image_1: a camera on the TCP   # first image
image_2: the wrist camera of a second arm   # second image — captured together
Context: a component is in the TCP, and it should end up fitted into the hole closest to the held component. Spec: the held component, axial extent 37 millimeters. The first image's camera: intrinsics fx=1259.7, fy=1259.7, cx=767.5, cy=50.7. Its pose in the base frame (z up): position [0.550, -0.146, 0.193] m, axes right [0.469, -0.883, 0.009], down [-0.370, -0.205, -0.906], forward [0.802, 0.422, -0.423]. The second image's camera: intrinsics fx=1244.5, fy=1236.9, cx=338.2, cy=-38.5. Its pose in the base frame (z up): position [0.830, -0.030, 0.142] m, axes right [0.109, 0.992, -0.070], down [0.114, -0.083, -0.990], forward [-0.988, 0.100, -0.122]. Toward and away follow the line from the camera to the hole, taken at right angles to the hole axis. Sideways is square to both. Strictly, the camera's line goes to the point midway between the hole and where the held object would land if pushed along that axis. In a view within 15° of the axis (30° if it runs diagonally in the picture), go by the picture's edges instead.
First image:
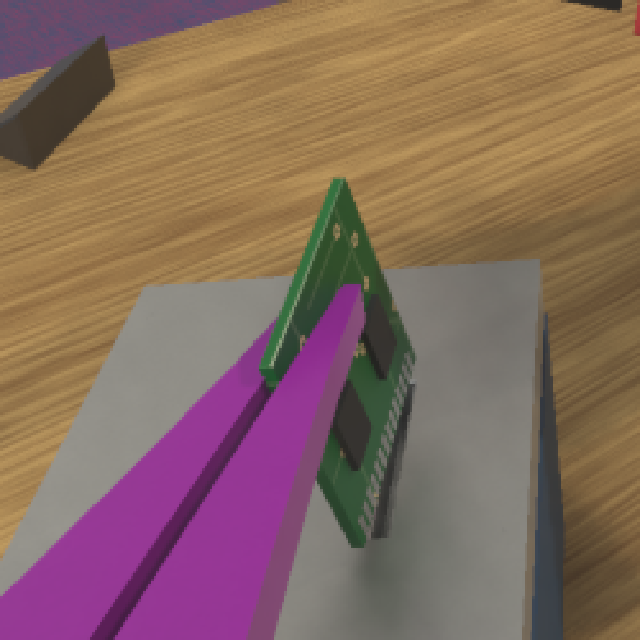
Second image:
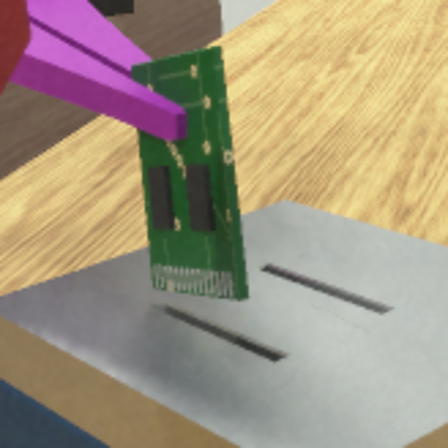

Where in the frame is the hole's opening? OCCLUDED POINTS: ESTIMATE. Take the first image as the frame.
(393, 453)
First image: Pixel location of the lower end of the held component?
(386, 447)
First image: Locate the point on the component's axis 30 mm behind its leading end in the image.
(321, 302)
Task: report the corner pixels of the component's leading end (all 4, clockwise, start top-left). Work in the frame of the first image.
(405, 358), (416, 358), (364, 548), (352, 549)
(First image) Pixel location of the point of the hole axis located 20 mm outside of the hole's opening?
(376, 339)
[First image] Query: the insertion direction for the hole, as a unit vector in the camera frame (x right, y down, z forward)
[-0.01, 0.91, 0.42]
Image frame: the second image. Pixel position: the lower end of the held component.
(198, 293)
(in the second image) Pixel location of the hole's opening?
(216, 329)
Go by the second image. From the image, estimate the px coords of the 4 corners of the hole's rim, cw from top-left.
(153, 306), (164, 302), (286, 355), (275, 360)
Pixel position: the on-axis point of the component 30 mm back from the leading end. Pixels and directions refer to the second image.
(177, 100)
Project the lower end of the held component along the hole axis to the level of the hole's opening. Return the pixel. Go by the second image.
(200, 322)
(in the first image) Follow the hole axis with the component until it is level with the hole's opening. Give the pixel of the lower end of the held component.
(390, 473)
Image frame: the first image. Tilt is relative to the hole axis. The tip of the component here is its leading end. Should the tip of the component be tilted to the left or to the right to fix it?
The tip should be tilted to the left.
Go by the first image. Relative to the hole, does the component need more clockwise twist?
No.
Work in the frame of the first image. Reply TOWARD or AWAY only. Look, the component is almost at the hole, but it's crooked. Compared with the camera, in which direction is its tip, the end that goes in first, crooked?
AWAY
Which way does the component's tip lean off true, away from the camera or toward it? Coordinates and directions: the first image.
Away
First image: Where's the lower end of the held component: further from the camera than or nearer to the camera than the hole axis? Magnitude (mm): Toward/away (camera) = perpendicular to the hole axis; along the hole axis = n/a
Nearer, 3.9 mm
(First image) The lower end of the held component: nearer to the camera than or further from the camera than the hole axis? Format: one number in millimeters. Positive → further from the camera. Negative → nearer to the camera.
-3.9
